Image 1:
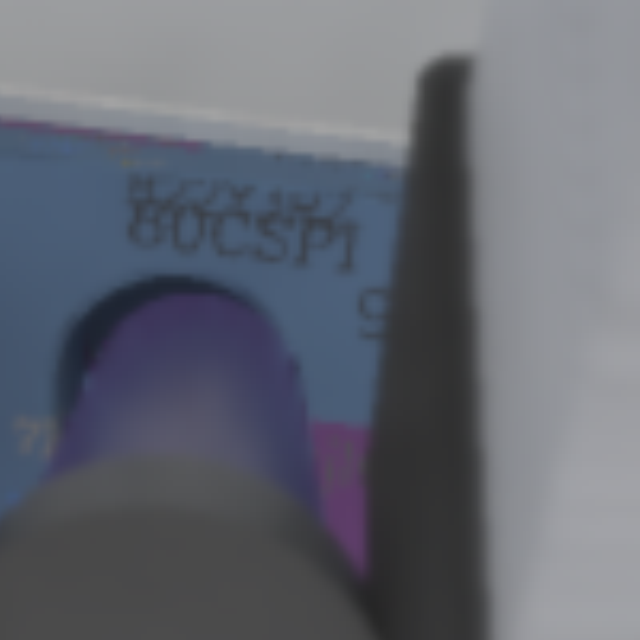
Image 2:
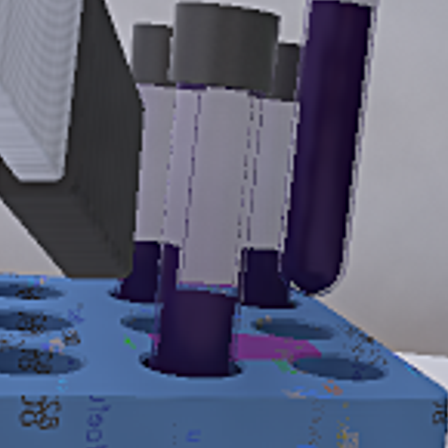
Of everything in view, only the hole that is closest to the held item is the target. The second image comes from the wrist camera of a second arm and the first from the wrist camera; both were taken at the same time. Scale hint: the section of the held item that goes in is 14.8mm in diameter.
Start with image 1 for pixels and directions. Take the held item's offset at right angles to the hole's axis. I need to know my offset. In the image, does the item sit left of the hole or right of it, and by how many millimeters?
Right of it, 1.9 mm
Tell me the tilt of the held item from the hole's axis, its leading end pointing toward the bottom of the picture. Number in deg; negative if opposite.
0
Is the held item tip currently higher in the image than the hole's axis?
Yes
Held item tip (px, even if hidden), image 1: (196, 391)
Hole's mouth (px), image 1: (172, 397)
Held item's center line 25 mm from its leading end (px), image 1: (190, 437)
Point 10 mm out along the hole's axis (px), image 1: (169, 414)
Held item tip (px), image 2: (308, 295)
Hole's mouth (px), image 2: (295, 328)
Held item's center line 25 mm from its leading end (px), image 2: (321, 178)
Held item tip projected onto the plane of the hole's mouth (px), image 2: (304, 330)
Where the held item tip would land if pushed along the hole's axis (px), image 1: (198, 379)
